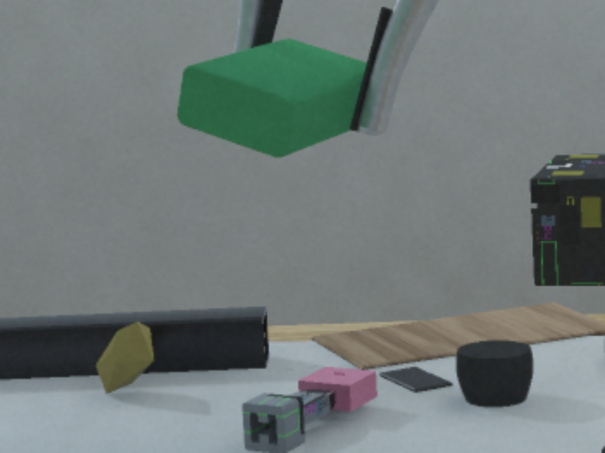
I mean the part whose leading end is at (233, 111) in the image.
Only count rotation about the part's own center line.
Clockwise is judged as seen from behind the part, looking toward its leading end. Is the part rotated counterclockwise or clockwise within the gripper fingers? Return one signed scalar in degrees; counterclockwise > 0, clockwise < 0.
3
